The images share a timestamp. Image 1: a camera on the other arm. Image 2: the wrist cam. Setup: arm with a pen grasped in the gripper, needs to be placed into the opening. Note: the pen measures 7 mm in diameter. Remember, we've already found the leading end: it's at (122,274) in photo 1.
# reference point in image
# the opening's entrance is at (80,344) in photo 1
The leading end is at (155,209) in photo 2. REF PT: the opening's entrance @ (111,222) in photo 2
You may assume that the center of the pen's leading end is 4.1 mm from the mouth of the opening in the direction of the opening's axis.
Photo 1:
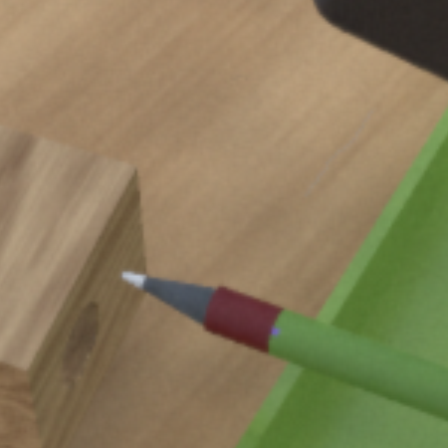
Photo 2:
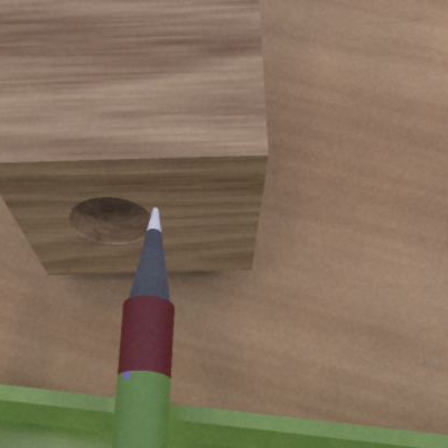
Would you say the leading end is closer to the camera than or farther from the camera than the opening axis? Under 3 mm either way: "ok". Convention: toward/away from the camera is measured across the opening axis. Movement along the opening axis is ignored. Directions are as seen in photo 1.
Closer
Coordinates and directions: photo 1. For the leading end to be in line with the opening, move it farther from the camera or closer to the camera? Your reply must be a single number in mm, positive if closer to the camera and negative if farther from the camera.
-4
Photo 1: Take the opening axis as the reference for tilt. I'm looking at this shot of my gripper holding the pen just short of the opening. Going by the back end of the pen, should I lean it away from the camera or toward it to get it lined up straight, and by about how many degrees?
Away from the camera, 2.4°
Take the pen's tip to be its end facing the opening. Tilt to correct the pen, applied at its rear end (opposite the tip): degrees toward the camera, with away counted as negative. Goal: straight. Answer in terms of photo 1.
-2.4°
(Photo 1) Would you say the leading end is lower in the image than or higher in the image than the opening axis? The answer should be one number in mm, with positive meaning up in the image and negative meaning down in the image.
+12
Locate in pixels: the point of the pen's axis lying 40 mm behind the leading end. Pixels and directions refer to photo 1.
(370,365)
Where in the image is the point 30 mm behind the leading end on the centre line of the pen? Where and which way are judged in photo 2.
(142,412)
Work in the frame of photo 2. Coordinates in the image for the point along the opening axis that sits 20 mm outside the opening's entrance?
(109,338)
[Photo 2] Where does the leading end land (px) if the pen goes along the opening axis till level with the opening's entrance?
(155,184)
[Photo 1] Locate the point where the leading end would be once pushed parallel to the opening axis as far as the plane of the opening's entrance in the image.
(97,267)
